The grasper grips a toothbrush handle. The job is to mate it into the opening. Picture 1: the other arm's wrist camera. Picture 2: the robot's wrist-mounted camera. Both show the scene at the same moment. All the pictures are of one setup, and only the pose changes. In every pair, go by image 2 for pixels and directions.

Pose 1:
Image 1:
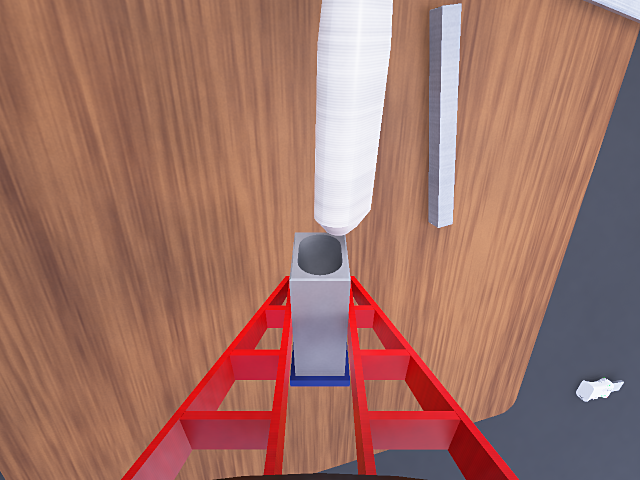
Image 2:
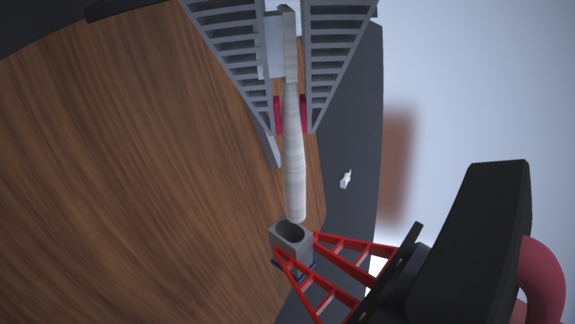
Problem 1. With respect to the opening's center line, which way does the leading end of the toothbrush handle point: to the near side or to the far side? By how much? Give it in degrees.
1.2 deg to the near side

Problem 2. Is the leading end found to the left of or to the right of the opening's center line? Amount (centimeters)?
0.34 cm right

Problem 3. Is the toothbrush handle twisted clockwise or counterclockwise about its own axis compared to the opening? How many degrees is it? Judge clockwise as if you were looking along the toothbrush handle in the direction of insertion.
37.6 deg clockwise

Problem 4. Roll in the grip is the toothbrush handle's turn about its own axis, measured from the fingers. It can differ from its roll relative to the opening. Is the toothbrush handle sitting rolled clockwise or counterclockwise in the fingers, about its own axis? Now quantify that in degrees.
9.4 deg counterclockwise

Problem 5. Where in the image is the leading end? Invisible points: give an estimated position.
(295, 215)

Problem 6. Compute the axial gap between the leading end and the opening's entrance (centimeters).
0.78

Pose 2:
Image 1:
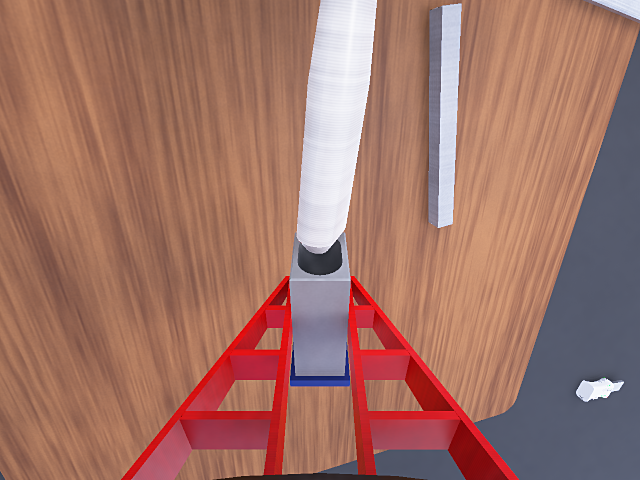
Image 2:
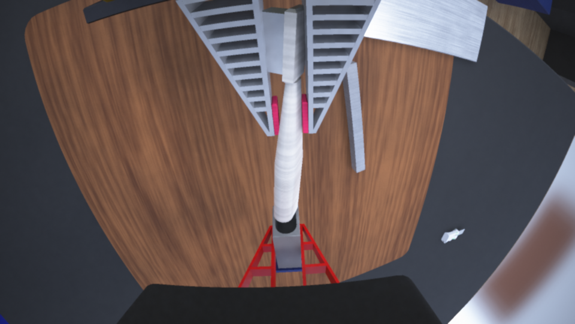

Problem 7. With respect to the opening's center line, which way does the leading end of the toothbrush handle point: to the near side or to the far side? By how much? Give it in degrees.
0.0 deg

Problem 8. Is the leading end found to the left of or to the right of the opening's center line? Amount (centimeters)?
0.02 cm right

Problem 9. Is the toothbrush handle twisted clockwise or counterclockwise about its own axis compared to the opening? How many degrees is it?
24.1 deg clockwise

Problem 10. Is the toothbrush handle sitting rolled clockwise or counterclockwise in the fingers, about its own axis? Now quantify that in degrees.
24.1 deg clockwise

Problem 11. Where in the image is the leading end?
(285, 214)

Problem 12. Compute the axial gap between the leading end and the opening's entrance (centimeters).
0.17

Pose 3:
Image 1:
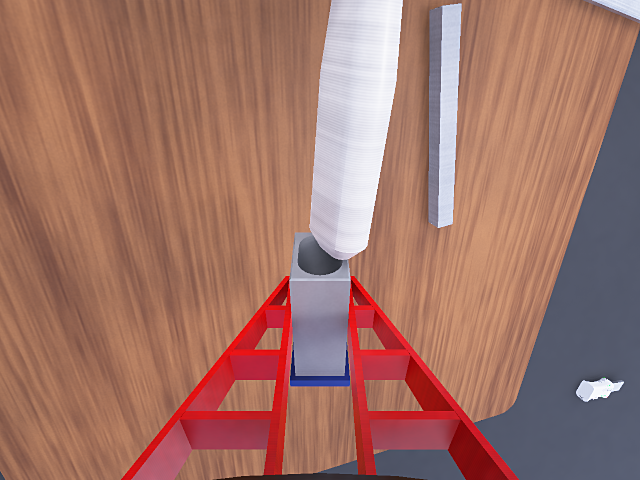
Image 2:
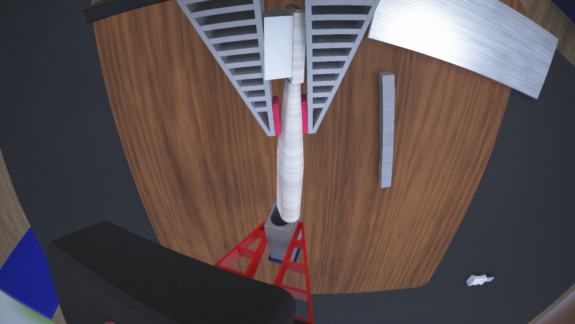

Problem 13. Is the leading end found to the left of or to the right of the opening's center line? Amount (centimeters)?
0.27 cm right

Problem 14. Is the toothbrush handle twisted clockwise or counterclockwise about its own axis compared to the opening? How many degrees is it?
35.7 deg counterclockwise

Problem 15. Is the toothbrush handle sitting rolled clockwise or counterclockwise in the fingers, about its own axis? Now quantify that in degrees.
16.0 deg counterclockwise

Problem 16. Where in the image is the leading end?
(287, 214)

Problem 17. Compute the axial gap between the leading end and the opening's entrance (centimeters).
0.30

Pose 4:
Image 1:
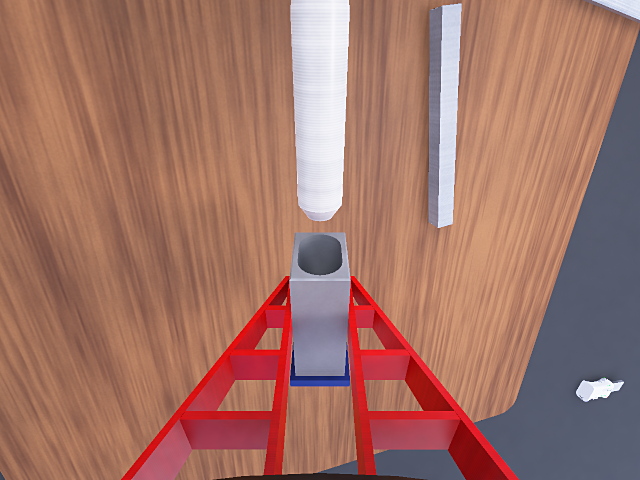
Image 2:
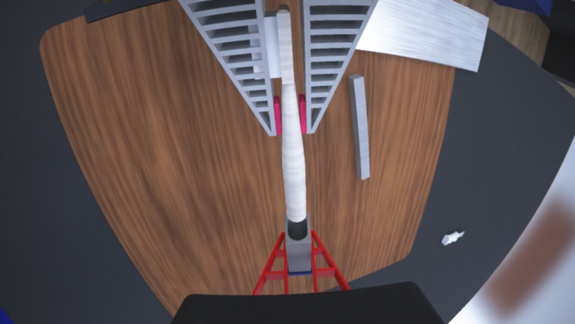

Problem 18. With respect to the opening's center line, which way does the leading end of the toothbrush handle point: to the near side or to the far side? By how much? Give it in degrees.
0.0 deg

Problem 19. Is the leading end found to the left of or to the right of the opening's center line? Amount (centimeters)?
0.00 cm

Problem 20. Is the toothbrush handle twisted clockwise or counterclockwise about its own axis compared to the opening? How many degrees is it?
0.0 deg

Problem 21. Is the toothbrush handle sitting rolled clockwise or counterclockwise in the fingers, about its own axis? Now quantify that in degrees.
0.0 deg

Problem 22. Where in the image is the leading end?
(296, 214)

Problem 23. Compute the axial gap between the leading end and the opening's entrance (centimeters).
1.22
